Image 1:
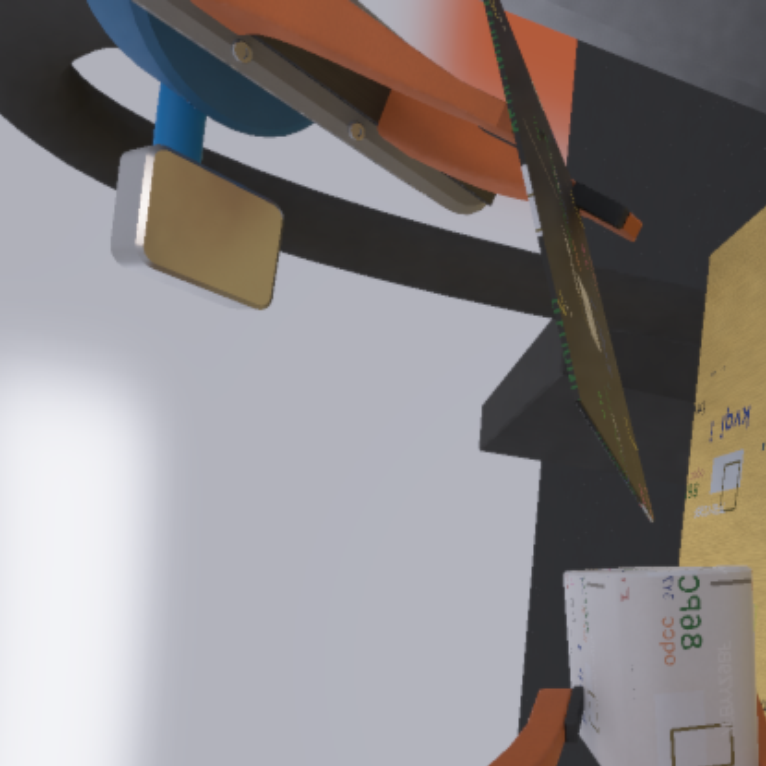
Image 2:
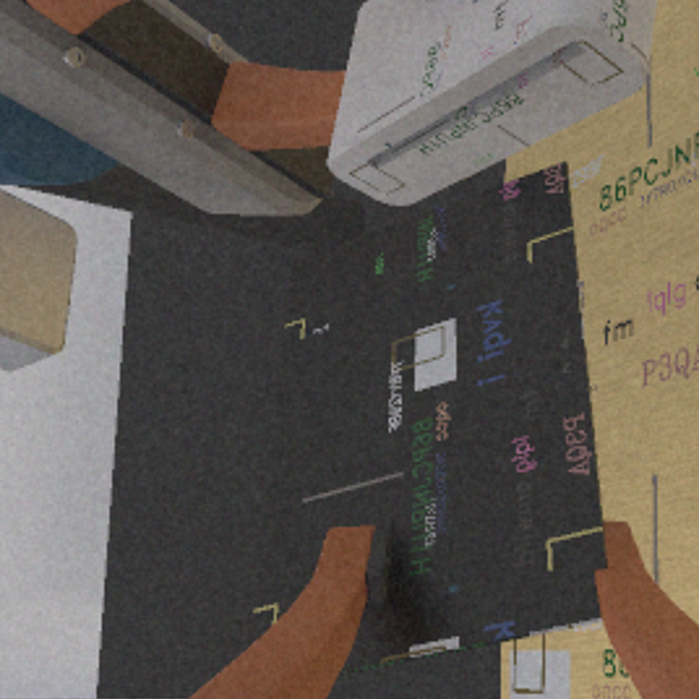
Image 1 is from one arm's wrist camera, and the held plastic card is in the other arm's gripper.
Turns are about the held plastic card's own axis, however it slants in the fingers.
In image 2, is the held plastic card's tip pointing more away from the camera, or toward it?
Away
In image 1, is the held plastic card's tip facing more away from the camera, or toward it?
Toward
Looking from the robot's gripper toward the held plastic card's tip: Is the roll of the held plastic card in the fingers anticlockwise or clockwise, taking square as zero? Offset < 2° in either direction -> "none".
Anticlockwise
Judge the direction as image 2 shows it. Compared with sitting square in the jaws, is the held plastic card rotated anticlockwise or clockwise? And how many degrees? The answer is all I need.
Anticlockwise, 23°
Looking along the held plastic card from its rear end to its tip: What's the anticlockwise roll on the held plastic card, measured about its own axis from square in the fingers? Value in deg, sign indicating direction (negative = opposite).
23
